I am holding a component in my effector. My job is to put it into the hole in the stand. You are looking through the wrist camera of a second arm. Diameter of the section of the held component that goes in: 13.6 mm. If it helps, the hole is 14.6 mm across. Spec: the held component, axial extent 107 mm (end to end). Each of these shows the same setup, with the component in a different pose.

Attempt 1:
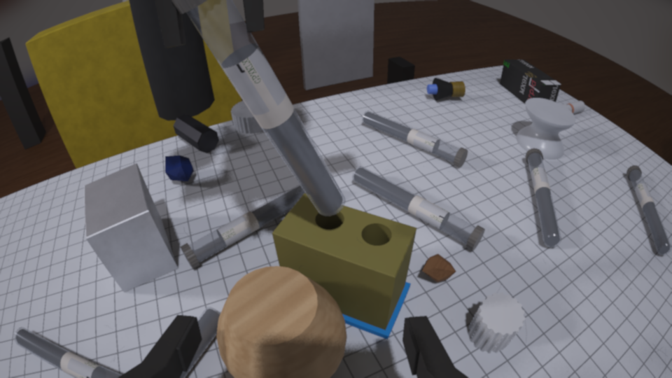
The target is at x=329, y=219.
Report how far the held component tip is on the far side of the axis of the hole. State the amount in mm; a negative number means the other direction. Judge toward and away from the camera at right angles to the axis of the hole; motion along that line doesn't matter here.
-8.3
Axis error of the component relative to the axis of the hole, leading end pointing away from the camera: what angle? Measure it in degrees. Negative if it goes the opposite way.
6.2
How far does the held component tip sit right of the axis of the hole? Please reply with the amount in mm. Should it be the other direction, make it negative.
1.4
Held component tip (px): x=331, y=204

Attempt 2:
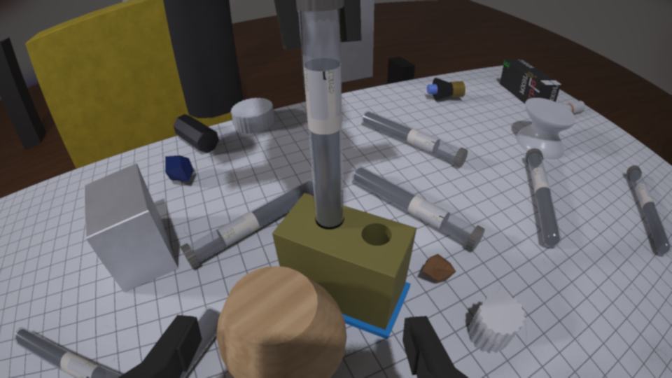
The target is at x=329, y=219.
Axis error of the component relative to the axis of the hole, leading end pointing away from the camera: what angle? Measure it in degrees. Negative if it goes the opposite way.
0.0
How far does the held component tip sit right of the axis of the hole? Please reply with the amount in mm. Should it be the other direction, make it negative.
0.2
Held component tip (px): x=329, y=218

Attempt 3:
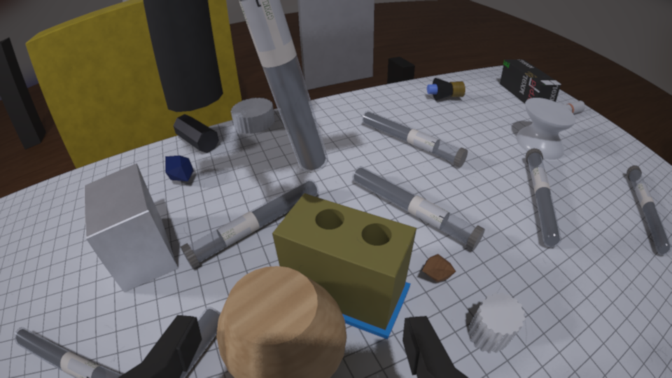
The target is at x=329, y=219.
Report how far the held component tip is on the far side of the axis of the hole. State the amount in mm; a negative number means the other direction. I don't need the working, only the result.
6.4
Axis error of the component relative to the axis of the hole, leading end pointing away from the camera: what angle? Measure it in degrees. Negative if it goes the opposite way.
2.2
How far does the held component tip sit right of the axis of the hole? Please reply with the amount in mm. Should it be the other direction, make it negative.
-5.6
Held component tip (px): x=314, y=163

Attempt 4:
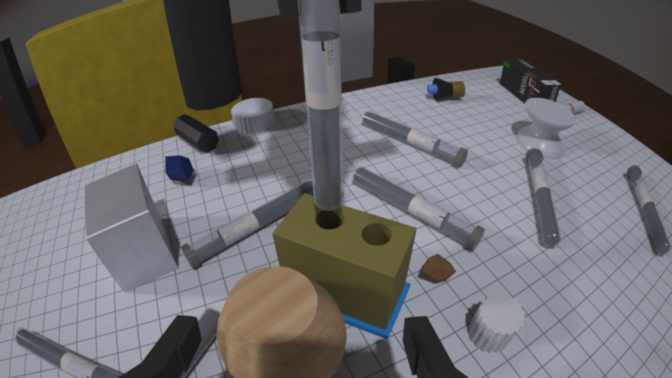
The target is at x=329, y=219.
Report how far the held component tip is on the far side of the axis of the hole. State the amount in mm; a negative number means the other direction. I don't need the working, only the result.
0.0
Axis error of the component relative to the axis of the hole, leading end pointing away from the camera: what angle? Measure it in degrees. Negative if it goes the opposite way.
0.0
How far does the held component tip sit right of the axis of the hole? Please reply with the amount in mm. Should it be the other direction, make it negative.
0.0
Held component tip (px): x=328, y=201

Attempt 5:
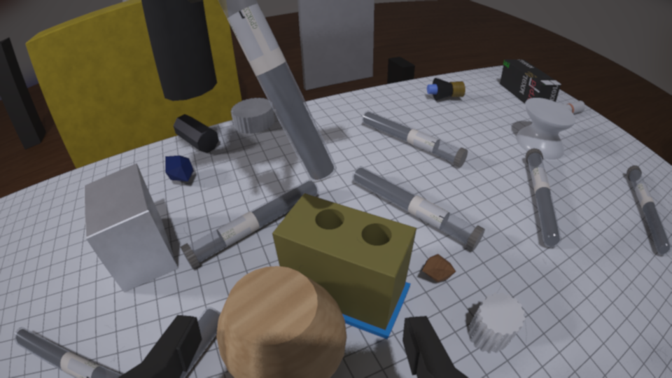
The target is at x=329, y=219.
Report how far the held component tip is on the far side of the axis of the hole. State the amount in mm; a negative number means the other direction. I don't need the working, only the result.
1.8
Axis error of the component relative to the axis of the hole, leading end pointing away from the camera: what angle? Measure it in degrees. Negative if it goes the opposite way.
-13.6
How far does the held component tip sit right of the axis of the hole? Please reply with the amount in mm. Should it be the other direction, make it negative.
-1.6
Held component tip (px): x=323, y=174

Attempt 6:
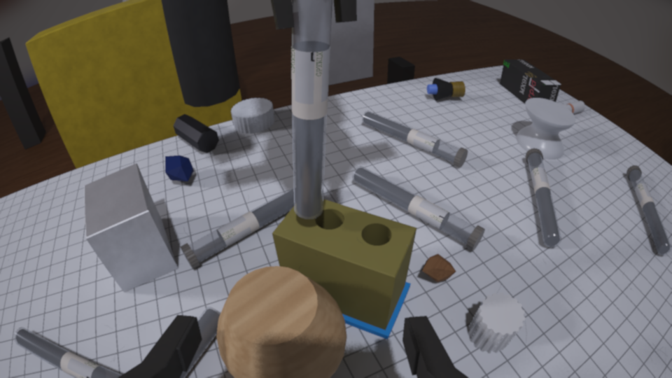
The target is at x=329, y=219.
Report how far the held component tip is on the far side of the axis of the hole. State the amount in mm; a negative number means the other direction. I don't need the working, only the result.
-1.8
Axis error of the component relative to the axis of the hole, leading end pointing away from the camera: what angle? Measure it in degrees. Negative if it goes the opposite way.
-0.2
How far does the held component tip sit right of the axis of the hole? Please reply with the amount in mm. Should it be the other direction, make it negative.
-9.9
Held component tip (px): x=308, y=210

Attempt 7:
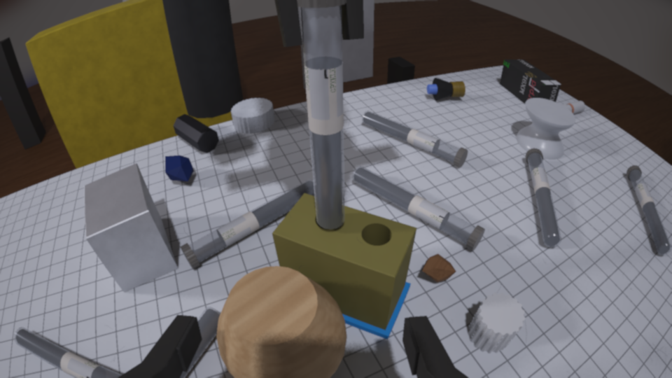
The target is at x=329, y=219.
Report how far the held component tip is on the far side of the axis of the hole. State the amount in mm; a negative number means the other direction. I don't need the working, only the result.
-3.4
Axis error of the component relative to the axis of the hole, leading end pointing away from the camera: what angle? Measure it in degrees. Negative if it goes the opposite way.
0.0
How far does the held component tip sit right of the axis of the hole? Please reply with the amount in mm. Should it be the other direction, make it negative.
0.5
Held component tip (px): x=330, y=220

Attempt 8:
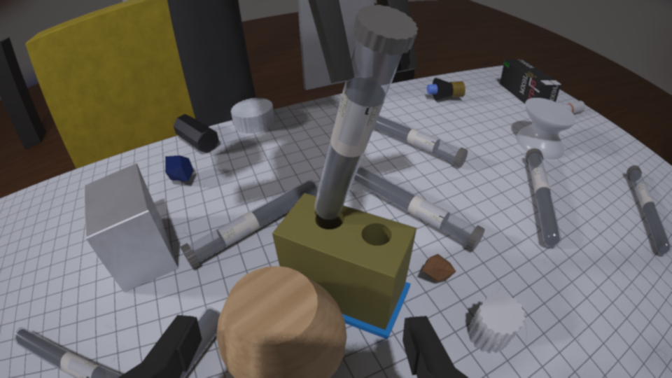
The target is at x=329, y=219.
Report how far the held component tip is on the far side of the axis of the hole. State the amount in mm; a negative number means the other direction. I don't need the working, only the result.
3.3
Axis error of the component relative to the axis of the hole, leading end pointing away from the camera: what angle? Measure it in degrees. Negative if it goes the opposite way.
18.8
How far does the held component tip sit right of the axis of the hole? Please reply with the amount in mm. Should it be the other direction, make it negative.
-0.7
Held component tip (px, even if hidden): x=327, y=208
